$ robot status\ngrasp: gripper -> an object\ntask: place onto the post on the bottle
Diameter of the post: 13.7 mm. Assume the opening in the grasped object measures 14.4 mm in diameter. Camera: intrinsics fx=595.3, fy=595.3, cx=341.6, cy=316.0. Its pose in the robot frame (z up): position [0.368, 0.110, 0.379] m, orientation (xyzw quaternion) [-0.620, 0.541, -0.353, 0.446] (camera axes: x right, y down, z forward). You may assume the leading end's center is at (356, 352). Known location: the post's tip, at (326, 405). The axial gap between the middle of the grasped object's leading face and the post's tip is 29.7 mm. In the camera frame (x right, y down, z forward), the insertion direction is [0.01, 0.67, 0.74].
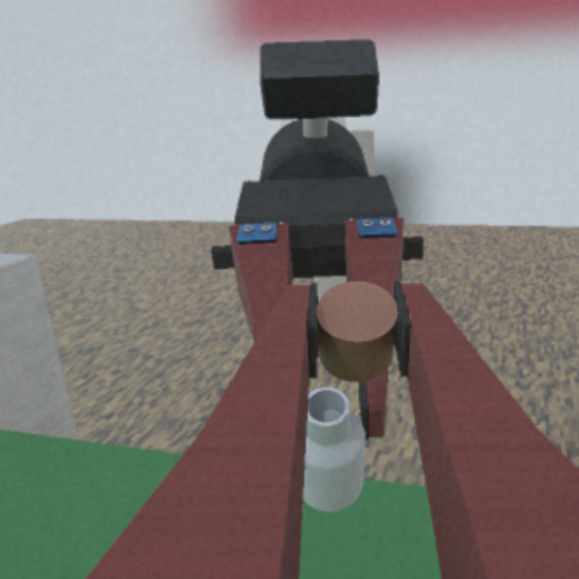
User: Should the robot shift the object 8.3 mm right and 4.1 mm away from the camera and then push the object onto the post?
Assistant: No. That move goes the wrong way. Shift the object 8.3 mm left and 4.1 mm away from the camera. Then slide it straight on.
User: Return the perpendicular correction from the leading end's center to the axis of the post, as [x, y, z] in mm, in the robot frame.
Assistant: [2.1, 8.8, 2.1]
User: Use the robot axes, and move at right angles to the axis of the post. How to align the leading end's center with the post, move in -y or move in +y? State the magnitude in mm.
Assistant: 8.8 mm +y
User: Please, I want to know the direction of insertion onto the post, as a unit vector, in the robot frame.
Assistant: [0.45, 0.11, -0.89]
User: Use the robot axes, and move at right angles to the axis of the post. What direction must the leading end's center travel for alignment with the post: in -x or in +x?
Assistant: +x
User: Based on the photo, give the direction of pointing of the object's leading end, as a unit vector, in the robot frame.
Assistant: [0.46, 0.11, -0.88]
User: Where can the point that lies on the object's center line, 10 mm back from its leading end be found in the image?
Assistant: (356, 326)
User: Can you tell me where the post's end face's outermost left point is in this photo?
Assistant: (302, 406)
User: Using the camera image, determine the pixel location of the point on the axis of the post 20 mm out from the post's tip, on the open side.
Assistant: (324, 363)
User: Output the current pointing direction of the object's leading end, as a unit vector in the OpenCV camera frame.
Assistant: [0.00, 0.66, 0.75]
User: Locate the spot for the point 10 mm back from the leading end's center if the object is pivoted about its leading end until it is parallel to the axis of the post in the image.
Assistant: (356, 326)
